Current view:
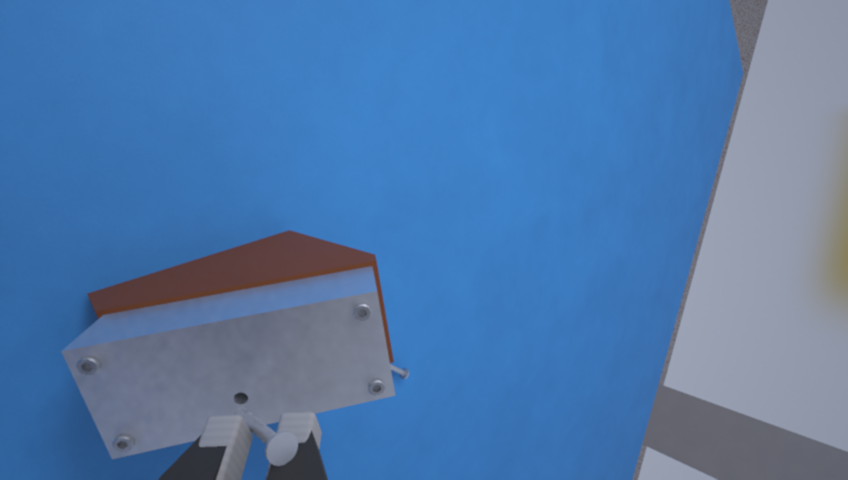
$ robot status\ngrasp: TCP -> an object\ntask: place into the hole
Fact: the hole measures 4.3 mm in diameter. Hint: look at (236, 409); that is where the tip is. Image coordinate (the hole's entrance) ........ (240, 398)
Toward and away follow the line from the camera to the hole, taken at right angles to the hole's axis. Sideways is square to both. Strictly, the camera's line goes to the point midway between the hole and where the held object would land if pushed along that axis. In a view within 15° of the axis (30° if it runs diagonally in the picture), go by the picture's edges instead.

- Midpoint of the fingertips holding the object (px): (266, 424)
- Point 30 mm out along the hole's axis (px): (212, 478)
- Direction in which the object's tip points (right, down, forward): [-0.62, 0.08, 0.78]
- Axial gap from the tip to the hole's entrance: 3.8 mm
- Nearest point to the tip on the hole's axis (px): (237, 406)
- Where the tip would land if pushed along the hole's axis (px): (238, 400)
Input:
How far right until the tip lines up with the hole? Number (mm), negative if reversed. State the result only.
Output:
0.3
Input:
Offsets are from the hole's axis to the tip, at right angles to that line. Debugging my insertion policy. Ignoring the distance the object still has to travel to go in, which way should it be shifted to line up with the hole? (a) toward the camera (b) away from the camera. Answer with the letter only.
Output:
a
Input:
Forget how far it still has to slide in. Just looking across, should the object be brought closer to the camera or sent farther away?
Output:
closer
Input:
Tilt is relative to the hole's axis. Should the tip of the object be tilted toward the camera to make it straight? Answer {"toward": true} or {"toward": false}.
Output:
{"toward": true}
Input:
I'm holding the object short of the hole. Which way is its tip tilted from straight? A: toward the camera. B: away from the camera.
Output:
B
